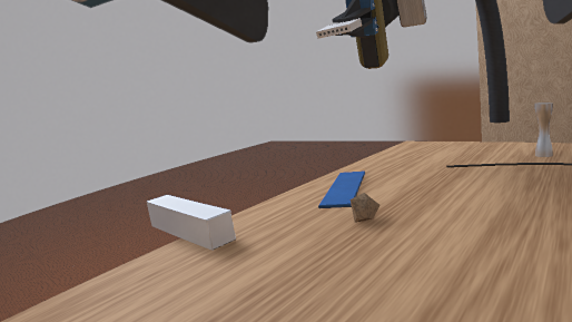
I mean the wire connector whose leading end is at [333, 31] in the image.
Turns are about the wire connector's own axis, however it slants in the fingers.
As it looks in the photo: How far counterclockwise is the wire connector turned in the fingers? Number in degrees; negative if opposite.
+5.0
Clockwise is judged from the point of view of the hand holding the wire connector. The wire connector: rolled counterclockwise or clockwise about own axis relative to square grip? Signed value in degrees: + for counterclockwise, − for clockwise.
-5.0
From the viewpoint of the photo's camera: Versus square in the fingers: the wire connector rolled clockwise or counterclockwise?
counterclockwise
